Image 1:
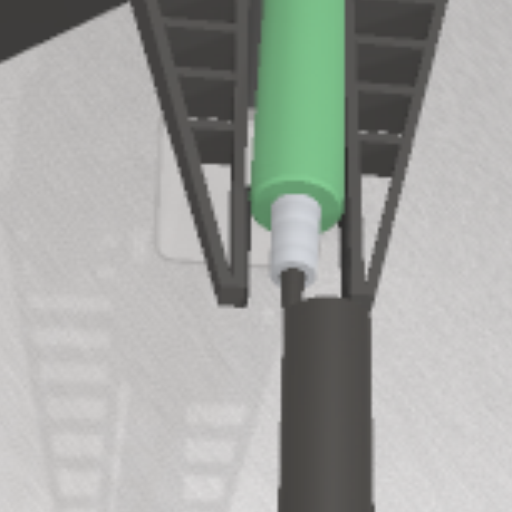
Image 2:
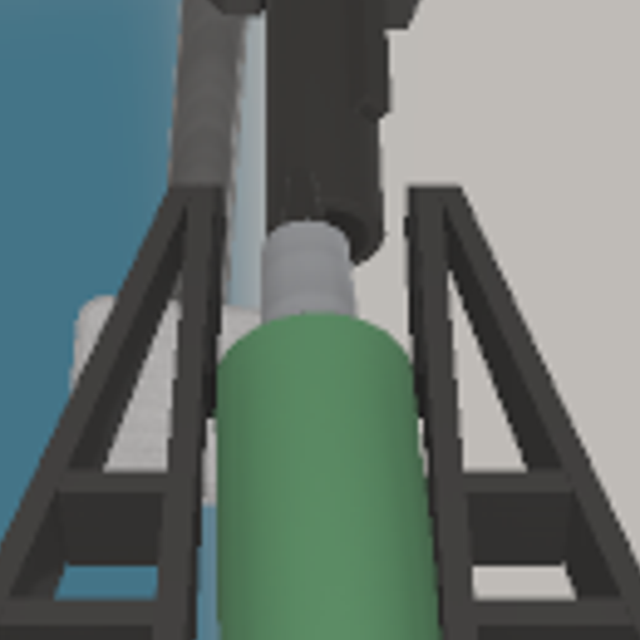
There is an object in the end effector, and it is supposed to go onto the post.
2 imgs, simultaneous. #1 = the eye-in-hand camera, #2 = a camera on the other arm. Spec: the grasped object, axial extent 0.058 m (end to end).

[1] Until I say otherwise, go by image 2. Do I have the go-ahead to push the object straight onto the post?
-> No. Tilt the object's back end 2.1° left and 6.4° away from the camera, pivoting on its leading end. Shift the object 2 mm left and 20 mm towards the camera. Then guide it straight on.
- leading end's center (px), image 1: (326, 316)
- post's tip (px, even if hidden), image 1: (290, 322)
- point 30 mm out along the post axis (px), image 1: (282, 505)
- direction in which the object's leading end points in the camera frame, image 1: [0.01, -0.91, 0.41]
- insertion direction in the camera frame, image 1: [0.02, -0.86, 0.52]
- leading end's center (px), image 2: (325, 237)
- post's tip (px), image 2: (300, 178)
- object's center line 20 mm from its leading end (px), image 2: (321, 83)
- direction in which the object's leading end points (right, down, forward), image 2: [0.02, 0.70, -0.71]
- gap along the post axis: 13 mm
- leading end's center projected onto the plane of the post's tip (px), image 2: (333, 337)
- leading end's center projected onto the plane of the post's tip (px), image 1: (329, 240)
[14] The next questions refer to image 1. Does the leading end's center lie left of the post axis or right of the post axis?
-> right
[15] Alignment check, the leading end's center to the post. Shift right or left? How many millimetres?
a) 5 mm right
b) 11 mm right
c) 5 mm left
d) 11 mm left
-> c
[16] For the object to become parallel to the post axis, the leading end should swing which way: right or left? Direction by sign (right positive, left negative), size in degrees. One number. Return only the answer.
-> 1.1
